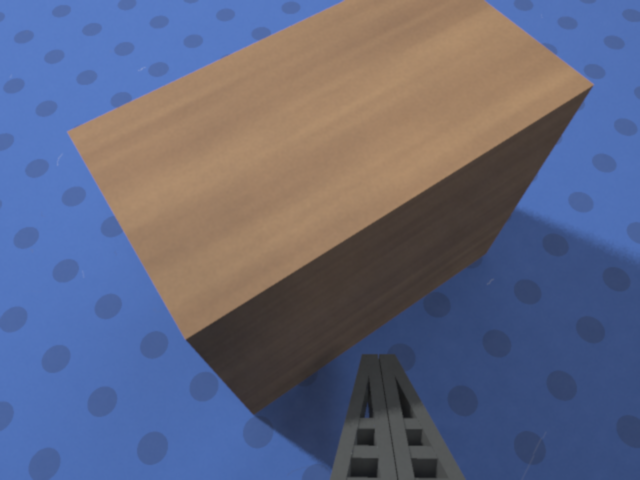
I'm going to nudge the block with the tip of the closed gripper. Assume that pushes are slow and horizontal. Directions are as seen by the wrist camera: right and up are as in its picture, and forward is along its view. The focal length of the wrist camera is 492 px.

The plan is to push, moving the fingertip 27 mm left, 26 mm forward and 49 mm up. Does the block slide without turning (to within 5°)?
No

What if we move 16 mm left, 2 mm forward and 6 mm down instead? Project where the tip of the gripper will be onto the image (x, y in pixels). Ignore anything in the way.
(302, 391)

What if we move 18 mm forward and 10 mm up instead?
(369, 304)

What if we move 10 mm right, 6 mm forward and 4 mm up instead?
(419, 339)

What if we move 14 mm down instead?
(377, 433)

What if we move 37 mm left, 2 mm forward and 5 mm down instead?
(199, 386)

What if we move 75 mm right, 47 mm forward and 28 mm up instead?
(607, 234)

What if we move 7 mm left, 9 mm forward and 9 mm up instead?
(340, 315)
